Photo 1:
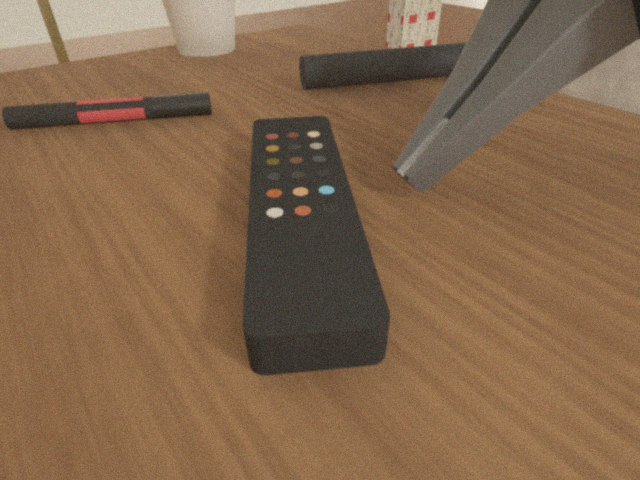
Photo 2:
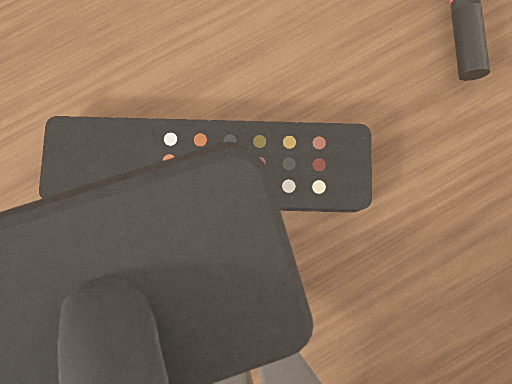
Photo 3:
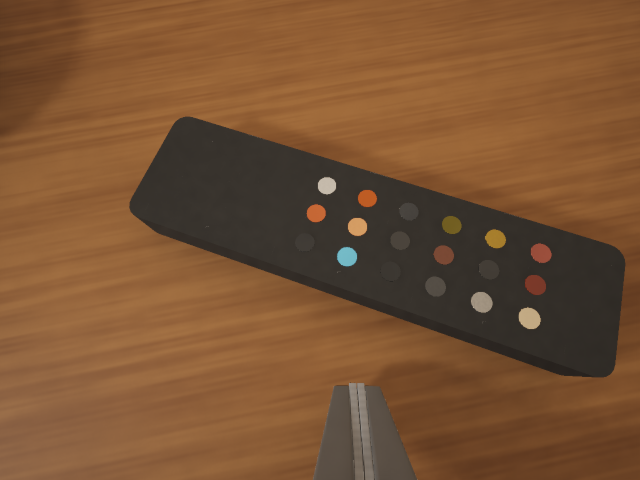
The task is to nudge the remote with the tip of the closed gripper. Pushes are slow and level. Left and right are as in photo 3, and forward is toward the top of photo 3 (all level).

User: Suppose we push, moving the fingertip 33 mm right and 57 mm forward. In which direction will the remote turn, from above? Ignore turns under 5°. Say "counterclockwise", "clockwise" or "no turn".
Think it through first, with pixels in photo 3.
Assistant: The push goes from (355, 397) to (437, 236).
In photo 3, it goes mostly up.
The center of mass is at (365, 238).
The push's line passes right of the center of mass.
Pushing up, right of the center of mass, turns it counterclockwise.
Answer: counterclockwise

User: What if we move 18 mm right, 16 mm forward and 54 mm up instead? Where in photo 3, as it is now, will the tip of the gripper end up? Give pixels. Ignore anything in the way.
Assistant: (457, 337)

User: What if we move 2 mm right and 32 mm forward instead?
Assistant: (358, 303)

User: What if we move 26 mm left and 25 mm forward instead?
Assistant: (281, 322)

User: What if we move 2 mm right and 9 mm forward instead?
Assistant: (361, 367)

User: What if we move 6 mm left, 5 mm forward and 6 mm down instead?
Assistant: (336, 381)
